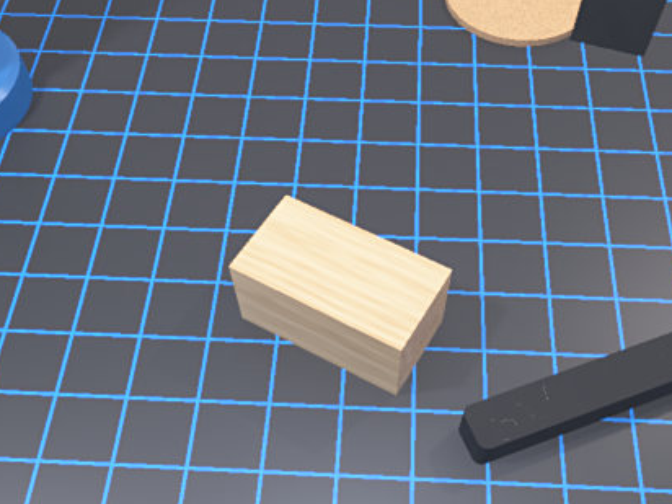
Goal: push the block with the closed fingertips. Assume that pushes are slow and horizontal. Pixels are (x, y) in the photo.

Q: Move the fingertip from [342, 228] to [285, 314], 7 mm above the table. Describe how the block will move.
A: It slides, and turns counterclockwise by about 55° (seen from above).

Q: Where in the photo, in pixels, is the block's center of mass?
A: [341, 295]

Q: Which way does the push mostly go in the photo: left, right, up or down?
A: down
